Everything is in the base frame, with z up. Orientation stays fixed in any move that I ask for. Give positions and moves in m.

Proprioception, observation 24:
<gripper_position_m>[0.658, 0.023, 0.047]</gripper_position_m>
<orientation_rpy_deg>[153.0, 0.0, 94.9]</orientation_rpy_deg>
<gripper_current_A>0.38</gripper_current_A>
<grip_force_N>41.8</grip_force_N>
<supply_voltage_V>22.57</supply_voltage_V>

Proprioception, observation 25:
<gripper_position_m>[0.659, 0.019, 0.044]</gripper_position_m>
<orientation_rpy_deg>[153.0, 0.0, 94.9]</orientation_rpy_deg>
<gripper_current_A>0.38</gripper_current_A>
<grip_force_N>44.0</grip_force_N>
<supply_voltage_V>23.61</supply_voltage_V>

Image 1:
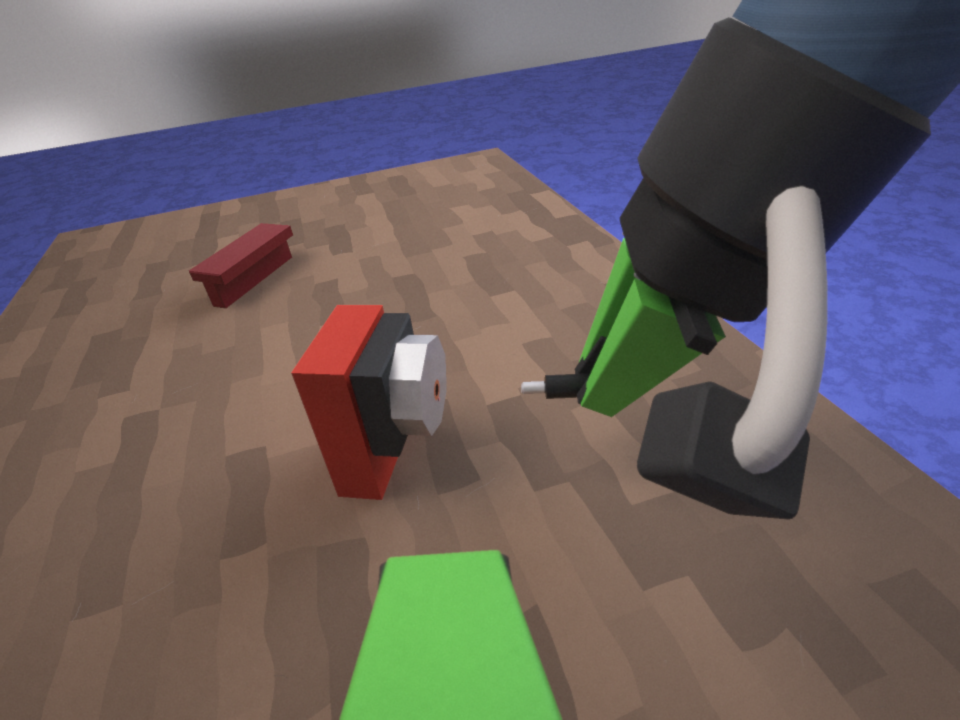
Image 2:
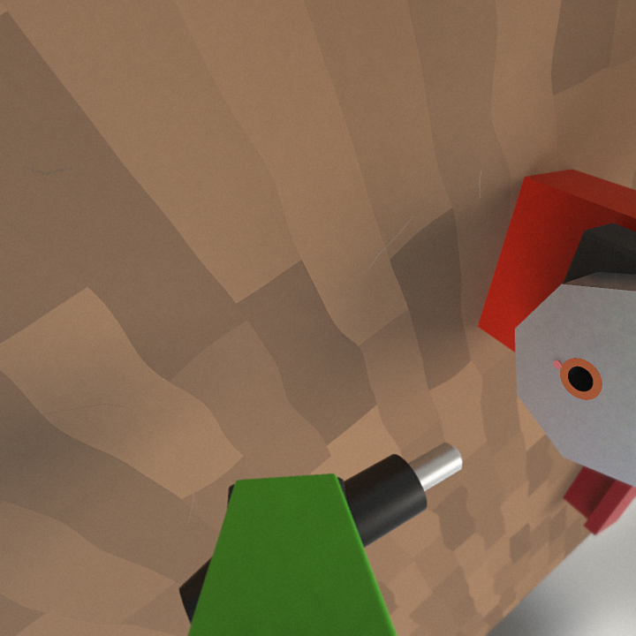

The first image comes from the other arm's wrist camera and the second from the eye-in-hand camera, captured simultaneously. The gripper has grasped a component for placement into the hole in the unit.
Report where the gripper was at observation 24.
[0.658, 0.023, 0.047]
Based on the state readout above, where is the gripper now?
[0.659, 0.019, 0.044]
